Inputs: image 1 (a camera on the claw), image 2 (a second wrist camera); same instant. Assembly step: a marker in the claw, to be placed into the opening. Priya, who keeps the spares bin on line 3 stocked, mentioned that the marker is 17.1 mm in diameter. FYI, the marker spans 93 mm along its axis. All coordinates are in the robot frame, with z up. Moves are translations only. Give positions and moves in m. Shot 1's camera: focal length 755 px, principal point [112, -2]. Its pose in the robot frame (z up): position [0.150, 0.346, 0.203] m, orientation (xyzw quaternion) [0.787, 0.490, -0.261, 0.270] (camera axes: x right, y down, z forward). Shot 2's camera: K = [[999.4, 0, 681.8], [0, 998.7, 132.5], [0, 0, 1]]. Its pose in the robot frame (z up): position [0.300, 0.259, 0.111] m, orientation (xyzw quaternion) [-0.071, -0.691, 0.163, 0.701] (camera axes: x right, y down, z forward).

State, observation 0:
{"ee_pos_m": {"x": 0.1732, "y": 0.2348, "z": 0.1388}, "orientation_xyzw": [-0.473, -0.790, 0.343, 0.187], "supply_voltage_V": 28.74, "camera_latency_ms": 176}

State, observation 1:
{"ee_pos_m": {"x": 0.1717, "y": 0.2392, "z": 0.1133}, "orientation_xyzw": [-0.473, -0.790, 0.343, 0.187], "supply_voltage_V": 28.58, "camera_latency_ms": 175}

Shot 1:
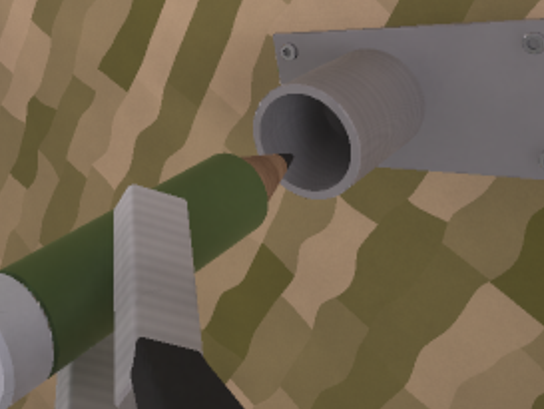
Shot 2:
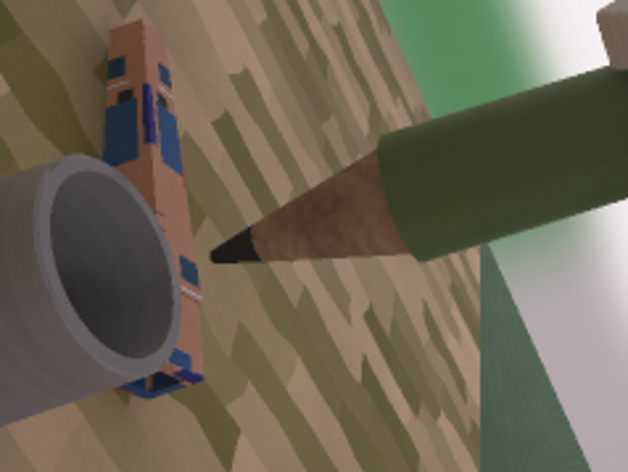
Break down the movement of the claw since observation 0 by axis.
{"x": -0.0015, "y": 0.0044, "z": -0.0255}
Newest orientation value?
[-0.473, -0.790, 0.343, 0.187]
